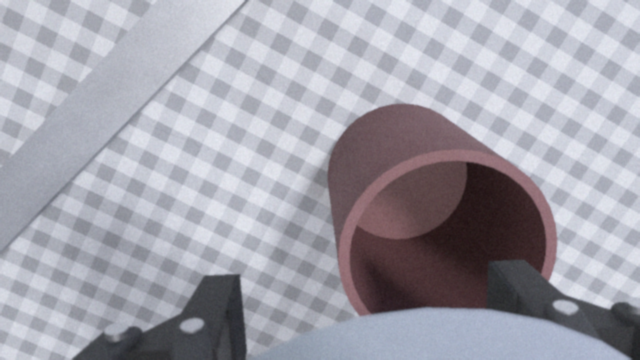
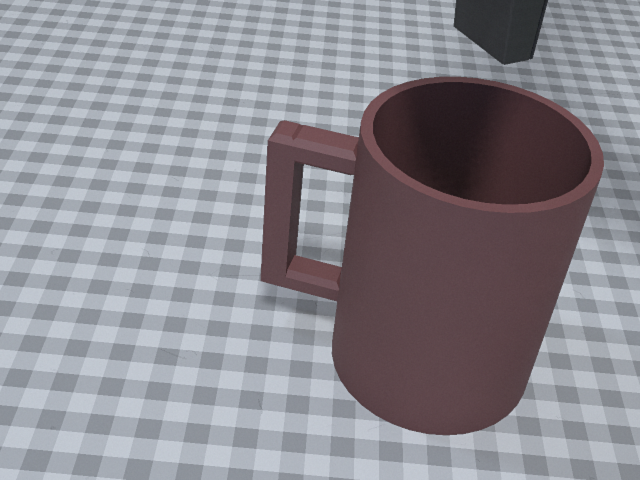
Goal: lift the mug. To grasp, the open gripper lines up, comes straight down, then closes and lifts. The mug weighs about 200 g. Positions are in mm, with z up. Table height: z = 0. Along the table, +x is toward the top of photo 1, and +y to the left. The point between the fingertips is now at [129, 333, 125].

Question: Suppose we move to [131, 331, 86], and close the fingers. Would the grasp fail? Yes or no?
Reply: No
